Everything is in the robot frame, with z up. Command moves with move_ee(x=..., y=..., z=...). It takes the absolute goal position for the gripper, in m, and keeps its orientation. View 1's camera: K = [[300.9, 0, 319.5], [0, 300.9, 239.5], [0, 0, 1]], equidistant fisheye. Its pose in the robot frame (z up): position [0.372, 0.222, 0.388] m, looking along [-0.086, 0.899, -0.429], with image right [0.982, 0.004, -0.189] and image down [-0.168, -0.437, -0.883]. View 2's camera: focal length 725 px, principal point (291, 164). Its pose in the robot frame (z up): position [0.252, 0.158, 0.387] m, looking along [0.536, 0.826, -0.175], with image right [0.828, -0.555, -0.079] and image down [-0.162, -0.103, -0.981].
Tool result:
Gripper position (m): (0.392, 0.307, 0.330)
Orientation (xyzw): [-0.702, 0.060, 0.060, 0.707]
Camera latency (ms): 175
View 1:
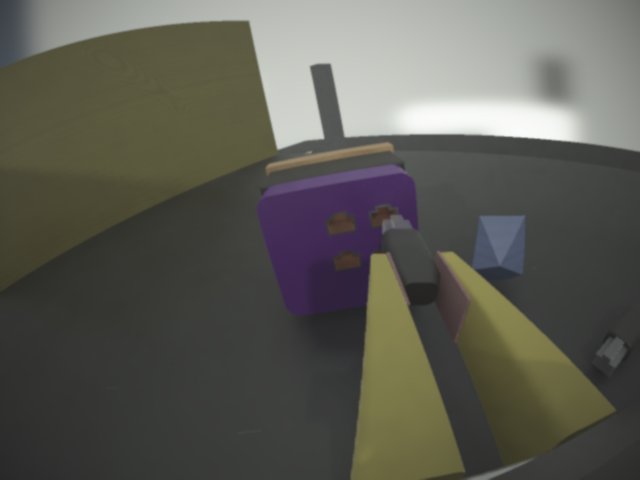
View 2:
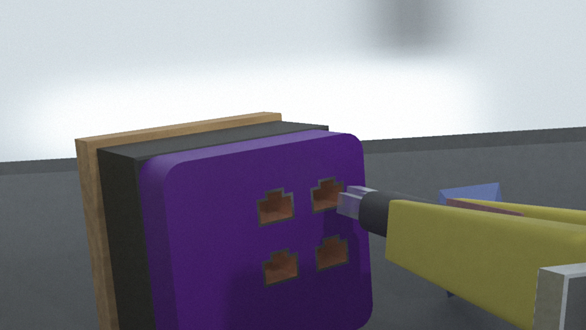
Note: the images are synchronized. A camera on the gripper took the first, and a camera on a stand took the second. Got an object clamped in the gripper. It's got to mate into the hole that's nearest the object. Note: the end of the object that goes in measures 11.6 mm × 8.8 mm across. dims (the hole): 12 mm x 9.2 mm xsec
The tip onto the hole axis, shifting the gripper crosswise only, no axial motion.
move_ee(x=0.389, y=0.307, z=0.331)

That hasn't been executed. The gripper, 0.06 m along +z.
move_ee(x=0.392, y=0.307, z=0.390)
